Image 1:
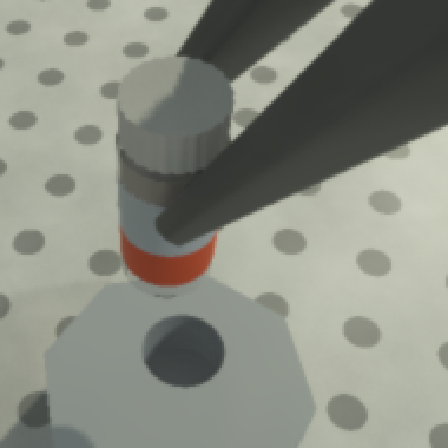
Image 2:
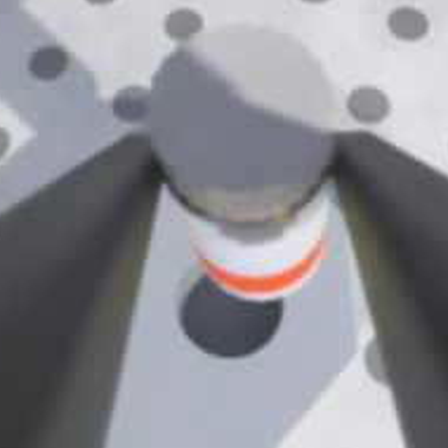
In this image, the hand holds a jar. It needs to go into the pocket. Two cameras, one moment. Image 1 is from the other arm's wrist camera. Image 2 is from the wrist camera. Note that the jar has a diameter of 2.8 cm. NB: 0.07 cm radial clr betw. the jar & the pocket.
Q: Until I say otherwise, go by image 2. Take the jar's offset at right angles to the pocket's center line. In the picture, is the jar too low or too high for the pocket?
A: It's too high in the picture.
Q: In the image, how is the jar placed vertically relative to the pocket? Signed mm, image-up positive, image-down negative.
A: +5.3 mm
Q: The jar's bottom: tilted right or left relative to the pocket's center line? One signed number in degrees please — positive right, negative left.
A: 3
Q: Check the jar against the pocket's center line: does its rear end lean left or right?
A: Left
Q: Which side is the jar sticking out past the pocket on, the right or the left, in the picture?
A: right
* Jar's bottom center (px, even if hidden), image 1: [166, 262]
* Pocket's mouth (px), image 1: [183, 349]
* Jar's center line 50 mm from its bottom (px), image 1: [172, 148]
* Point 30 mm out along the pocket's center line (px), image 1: [187, 302]
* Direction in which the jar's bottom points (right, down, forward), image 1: [0.02, 0.55, 0.84]
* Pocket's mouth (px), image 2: [229, 300]
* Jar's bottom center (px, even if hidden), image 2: [259, 237]
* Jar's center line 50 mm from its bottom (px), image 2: [245, 150]
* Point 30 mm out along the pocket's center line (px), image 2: [225, 274]
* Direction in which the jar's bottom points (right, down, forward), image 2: [0.13, 0.48, 0.87]
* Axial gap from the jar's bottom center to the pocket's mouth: 42.1 mm
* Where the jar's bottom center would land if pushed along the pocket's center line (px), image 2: [258, 280]
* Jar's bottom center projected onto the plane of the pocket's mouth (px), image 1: [164, 333]
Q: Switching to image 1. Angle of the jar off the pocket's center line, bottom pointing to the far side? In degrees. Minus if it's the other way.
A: 3
